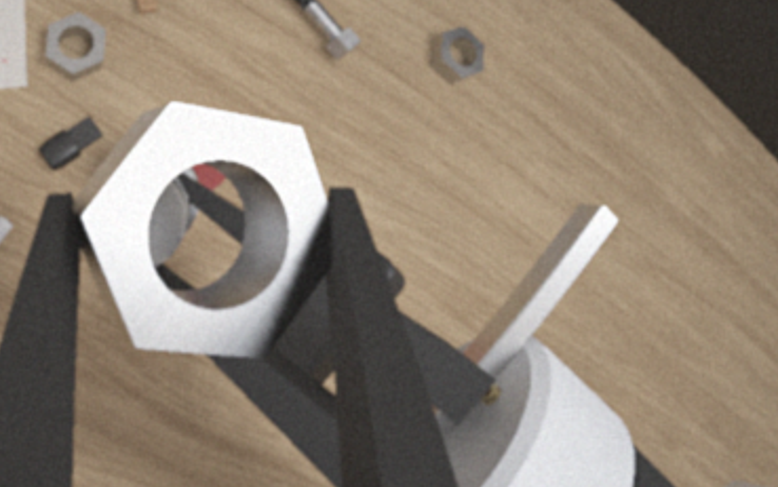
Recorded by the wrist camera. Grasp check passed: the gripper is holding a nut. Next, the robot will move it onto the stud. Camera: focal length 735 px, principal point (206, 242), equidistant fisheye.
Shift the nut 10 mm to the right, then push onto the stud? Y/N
No. That move goes the wrong way. Tilt the nut's back end 17.8° to the left, pivoting on its leading end. Shift the nut 10 mm to the left. Then guide it straight on.

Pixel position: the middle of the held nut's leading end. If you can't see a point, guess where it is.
(183, 226)

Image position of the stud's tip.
(133, 218)

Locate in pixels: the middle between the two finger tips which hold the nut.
(201, 207)

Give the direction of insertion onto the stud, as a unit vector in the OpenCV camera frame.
[-0.01, -0.12, 0.99]

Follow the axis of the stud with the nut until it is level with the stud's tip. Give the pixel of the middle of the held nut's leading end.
(186, 215)

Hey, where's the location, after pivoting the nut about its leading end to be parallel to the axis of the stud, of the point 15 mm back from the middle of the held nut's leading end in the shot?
(181, 237)

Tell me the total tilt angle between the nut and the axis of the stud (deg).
17.9°
